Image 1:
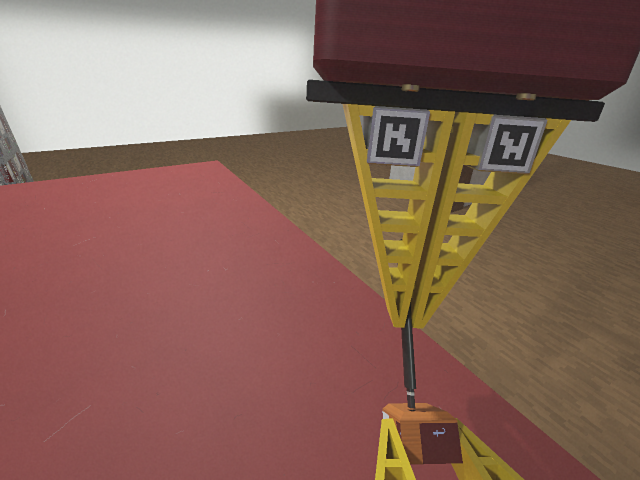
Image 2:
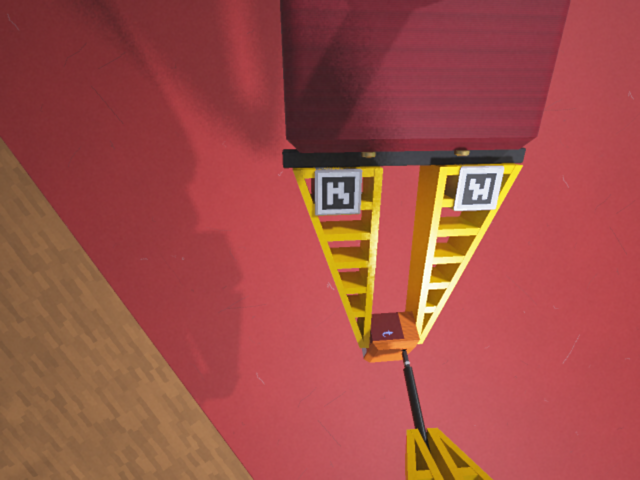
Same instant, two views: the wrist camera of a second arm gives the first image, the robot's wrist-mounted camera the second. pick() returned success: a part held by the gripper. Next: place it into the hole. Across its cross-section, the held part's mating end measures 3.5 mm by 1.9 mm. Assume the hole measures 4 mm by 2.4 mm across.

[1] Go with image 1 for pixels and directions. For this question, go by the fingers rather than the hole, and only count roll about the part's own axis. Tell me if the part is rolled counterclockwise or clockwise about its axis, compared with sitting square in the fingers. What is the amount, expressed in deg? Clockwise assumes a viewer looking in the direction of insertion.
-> Unclear from this view: somewhere between 37° clockwise and 10° counterclockwise. A closer look or another angle would help.

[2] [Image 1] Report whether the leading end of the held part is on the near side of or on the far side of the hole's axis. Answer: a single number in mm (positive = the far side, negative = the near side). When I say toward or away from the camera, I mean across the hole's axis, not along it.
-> +0.2

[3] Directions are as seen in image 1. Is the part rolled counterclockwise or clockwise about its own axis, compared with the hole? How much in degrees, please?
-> Hard to tell from this view: somewhere between 36° clockwise and 11° counterclockwise. I'd look again from closer, or from another side.
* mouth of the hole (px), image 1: (411, 410)
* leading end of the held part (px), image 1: (411, 407)
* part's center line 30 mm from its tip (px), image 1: (406, 328)
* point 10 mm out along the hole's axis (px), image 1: (409, 382)
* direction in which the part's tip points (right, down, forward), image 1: [-0.03, 0.94, -0.34]
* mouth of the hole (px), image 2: (403, 350)
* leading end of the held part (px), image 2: (404, 352)
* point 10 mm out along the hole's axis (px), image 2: (409, 373)
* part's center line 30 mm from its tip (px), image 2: (420, 429)
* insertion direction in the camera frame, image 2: [-0.09, -0.81, 0.58]
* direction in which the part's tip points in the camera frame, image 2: [-0.05, -0.81, 0.58]
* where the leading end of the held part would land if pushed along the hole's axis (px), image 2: (403, 350)
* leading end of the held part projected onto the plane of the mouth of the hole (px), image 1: (411, 410)
